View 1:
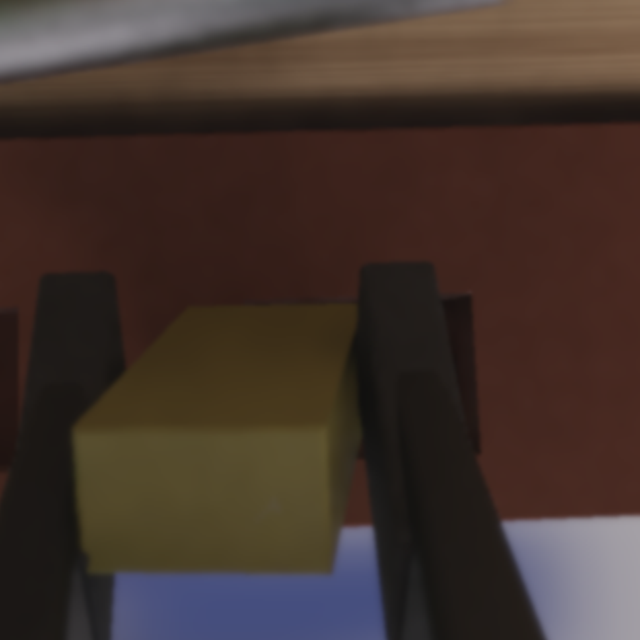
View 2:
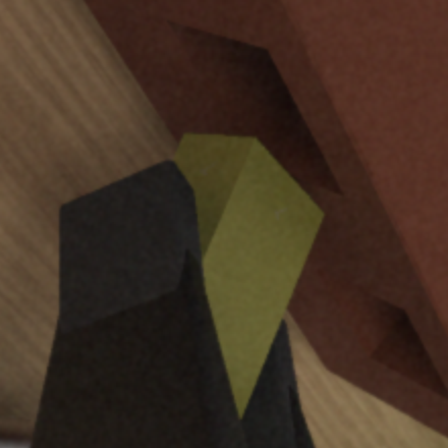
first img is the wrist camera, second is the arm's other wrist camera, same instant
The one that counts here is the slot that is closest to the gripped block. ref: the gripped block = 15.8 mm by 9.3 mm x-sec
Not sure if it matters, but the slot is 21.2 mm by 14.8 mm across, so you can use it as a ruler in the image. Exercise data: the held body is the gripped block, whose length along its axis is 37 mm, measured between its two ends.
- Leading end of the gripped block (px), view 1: (277, 355)
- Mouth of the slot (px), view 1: (361, 376)
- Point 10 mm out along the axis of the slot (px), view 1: (374, 376)
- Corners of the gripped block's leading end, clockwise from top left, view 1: (188, 305), (363, 302), (367, 405), (194, 406)
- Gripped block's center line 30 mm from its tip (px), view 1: (220, 464)
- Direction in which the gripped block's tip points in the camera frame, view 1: [0.13, -0.08, 0.99]
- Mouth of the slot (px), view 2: (257, 110)
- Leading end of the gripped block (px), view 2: (257, 171)
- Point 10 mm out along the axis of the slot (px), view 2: (194, 180)
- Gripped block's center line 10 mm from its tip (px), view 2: (222, 253)
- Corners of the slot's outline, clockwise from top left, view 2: (166, 20), (267, 48), (345, 197), (249, 159)
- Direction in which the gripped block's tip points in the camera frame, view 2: [0.40, -0.89, 0.21]
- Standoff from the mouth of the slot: 3 mm
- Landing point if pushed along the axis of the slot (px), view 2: (272, 154)
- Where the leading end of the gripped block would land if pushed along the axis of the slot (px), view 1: (276, 355)
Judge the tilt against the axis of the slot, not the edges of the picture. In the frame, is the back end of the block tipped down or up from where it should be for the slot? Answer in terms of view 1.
down
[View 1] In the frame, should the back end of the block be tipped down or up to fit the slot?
up
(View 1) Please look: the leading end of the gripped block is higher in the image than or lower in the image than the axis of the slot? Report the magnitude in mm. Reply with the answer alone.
Higher, 2 mm
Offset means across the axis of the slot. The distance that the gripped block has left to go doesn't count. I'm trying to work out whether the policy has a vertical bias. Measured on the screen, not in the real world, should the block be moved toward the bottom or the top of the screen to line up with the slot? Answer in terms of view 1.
Bottom
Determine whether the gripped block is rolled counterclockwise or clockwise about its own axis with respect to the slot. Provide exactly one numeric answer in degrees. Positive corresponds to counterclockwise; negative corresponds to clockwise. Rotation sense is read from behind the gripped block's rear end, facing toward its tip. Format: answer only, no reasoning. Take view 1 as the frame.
0
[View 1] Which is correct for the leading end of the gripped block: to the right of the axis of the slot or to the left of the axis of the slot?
Left
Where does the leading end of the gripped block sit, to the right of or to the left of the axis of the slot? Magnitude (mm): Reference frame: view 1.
Left, 8 mm
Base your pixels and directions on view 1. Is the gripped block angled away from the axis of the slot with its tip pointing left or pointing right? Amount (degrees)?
Right, 10 degrees
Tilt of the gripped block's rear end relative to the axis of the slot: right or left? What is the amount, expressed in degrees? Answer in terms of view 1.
Left, 10 degrees
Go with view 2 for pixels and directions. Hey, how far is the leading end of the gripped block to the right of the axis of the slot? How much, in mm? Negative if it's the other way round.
+4
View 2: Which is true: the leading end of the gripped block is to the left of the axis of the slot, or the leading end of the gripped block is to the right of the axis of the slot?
Right
